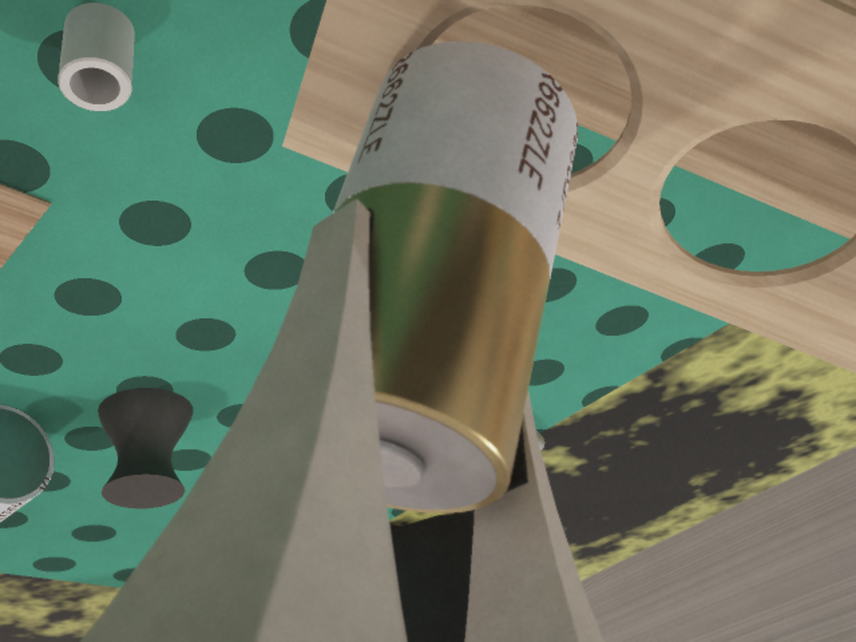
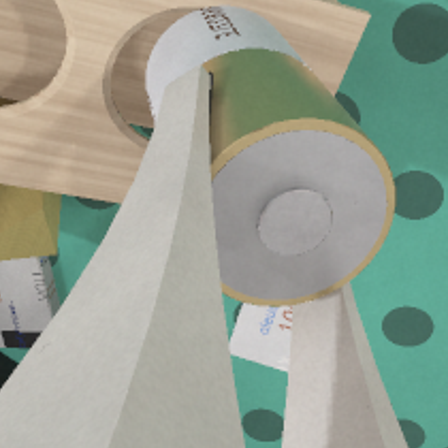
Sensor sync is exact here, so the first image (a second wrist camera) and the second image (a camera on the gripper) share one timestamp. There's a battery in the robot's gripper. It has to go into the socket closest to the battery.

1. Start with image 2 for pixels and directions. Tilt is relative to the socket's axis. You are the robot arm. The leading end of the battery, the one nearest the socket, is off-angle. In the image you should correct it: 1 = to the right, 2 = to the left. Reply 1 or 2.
1
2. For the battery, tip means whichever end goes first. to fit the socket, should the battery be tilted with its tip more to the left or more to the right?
right
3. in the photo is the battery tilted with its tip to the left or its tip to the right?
left
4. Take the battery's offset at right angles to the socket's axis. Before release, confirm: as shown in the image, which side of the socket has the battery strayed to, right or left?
Right
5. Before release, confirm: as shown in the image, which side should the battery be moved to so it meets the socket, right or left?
Left
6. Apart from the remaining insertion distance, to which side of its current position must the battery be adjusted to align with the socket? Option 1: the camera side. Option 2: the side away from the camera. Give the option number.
2
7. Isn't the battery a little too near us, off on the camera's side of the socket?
Yes
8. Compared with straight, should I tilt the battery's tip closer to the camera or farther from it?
Closer to the camera.
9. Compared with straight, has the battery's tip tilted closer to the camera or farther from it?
Farther from the camera.
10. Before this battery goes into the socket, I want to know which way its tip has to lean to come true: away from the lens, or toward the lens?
Toward the lens
